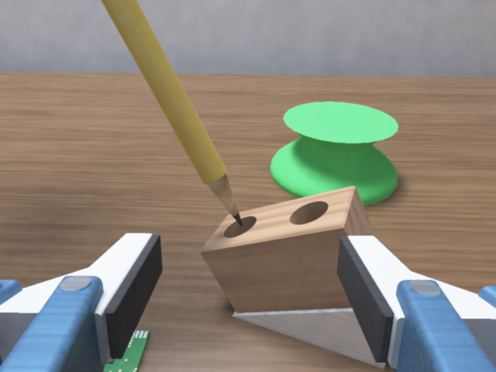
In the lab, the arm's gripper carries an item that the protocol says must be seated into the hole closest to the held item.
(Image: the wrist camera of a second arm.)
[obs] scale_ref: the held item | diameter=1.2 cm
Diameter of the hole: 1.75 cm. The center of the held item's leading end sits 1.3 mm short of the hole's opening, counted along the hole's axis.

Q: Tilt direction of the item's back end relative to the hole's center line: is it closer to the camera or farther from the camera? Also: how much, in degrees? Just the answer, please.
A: 0 degrees

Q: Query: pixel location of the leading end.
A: (241, 225)

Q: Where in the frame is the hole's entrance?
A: (240, 226)

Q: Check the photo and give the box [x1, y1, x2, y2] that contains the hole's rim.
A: [223, 216, 256, 237]

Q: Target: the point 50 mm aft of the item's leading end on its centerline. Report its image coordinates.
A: (189, 130)

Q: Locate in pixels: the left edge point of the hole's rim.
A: (224, 235)

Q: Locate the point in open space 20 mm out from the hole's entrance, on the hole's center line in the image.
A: (220, 191)

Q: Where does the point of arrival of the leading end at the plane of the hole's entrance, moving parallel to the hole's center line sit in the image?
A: (242, 227)

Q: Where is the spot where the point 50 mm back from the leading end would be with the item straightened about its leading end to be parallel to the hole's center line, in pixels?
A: (189, 130)

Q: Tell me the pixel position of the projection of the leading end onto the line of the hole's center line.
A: (238, 224)
